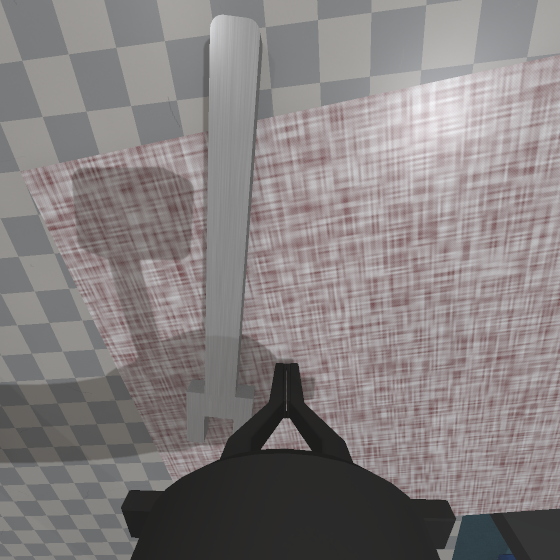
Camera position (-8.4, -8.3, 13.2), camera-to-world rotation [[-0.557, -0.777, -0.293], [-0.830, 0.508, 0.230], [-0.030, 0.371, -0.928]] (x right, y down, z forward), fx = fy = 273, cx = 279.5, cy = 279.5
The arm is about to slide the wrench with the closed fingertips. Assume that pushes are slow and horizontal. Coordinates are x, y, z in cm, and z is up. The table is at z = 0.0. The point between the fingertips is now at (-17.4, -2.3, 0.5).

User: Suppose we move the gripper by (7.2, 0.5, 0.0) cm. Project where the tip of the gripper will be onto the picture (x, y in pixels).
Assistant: (199, 277)

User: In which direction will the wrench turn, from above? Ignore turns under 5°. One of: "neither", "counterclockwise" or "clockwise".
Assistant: neither
